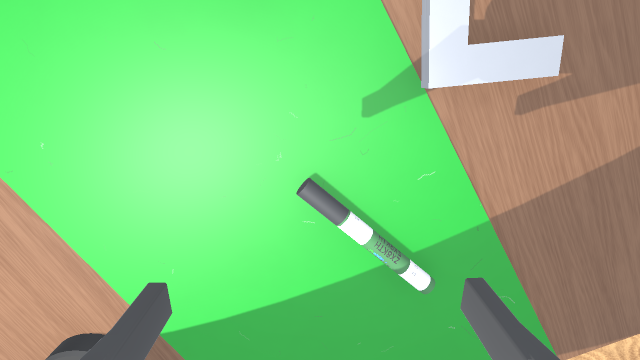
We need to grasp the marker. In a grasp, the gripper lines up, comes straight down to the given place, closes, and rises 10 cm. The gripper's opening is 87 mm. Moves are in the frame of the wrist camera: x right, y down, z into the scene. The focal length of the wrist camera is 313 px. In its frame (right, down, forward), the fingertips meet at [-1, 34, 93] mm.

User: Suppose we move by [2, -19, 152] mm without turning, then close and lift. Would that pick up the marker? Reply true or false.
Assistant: true

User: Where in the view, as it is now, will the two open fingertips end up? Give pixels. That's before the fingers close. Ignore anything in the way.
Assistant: [265, 199] and [376, 198]

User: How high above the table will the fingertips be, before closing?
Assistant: 5 mm

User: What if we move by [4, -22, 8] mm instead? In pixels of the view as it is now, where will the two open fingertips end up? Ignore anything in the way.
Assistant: [196, 221] and [463, 218]
